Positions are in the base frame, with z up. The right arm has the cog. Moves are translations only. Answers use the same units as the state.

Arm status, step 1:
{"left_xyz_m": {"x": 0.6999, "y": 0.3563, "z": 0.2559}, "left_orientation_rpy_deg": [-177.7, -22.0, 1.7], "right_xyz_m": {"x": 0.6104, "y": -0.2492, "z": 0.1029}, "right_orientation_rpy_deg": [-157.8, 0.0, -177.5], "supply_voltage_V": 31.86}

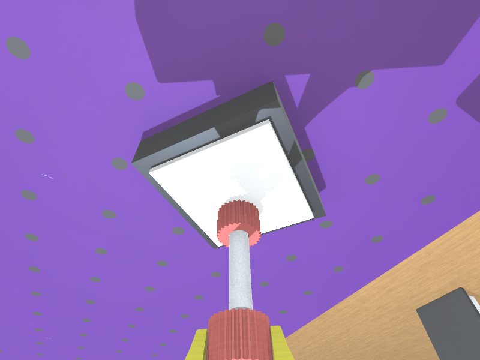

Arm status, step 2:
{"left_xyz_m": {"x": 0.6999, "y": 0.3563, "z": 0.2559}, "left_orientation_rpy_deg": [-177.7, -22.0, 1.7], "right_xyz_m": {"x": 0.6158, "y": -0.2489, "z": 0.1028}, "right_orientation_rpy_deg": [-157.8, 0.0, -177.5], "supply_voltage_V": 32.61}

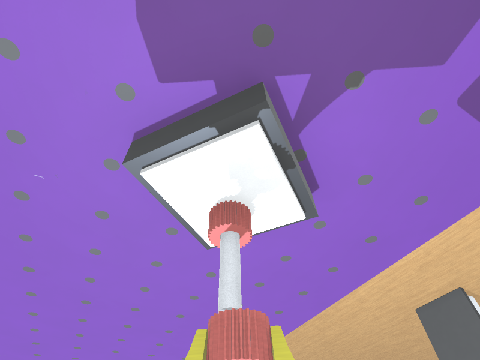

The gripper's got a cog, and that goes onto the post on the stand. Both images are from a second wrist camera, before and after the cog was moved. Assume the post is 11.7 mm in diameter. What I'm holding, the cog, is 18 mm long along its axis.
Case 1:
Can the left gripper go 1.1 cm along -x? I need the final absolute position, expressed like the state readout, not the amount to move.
{"x": 0.6889, "y": 0.3563, "z": 0.2559}
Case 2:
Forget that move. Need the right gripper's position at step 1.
{"x": 0.6104, "y": -0.2492, "z": 0.1029}
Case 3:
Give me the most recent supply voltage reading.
32.61 V
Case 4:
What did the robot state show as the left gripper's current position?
{"x": 0.6999, "y": 0.3563, "z": 0.2559}
